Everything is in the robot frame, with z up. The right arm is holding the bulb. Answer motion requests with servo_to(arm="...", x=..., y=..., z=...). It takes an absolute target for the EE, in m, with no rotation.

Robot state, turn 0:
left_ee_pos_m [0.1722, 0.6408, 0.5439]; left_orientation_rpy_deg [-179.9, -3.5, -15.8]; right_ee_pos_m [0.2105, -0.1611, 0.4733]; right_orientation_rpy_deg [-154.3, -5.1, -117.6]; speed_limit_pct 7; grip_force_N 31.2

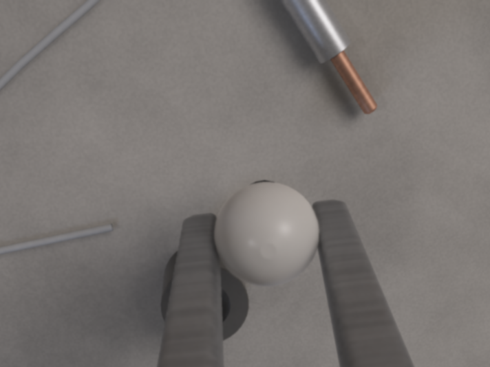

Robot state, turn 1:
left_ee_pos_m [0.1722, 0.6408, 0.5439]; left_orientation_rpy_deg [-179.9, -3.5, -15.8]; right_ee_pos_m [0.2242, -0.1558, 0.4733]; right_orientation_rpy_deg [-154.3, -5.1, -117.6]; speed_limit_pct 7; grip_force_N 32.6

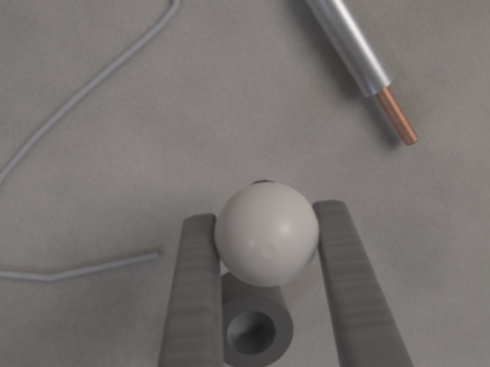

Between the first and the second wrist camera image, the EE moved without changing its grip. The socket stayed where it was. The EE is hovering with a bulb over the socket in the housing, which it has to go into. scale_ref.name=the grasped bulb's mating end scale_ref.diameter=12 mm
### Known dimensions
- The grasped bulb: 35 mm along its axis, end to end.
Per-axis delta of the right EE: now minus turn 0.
[0.0137, 0.0053, 0.0000]
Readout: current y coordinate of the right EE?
-0.1558
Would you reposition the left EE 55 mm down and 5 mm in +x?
servo_to(arm="left", x=0.1772, y=0.6408, z=0.4889)
